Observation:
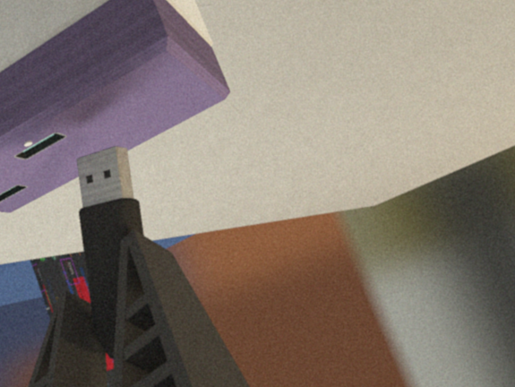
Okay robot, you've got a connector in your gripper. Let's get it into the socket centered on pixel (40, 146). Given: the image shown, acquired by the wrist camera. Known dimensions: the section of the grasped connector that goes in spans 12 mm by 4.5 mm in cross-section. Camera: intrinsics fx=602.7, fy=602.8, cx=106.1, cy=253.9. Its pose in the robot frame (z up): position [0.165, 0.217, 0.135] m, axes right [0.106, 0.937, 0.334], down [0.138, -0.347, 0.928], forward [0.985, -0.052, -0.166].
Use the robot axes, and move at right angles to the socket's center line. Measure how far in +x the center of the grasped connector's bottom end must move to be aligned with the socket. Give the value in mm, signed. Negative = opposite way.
5.4
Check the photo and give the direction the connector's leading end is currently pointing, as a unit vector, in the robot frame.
[-0.10, 0.22, -0.97]
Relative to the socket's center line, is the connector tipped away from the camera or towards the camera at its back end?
Away
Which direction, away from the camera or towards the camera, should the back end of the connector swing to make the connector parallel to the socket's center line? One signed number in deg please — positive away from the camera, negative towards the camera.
-6
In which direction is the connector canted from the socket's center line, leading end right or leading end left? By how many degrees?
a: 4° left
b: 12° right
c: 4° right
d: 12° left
b
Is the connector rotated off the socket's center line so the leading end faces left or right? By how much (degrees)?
Right, 12°
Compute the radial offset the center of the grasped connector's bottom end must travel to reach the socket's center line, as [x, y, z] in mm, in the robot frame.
[5.4, -13.3, 0.0]
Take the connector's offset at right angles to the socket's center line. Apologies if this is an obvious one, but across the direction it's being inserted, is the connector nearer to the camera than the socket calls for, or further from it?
nearer
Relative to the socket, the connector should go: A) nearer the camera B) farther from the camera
B
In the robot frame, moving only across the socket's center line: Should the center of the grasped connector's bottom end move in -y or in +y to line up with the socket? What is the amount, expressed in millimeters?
-y, 13.3 mm
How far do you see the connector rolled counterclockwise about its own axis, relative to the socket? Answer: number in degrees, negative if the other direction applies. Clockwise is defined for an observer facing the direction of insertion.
12
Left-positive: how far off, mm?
-13.1 mm
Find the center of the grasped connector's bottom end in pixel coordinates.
[101, 152]
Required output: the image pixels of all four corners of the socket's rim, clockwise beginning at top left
[14, 156], [55, 132], [66, 136], [26, 159]
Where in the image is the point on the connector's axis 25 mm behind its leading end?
[115, 260]
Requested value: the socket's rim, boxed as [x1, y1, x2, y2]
[14, 132, 66, 159]
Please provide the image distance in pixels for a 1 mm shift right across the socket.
4.1
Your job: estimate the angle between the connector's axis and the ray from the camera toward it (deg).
77°
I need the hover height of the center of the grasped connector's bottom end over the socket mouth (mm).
8.9 mm
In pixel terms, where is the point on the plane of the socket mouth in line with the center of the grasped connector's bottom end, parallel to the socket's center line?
[88, 118]
